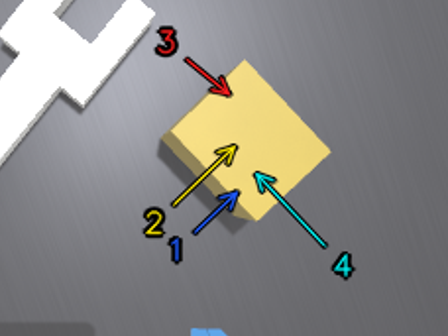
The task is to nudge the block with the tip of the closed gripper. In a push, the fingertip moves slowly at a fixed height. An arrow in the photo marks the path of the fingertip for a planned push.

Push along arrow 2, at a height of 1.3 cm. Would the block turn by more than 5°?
No
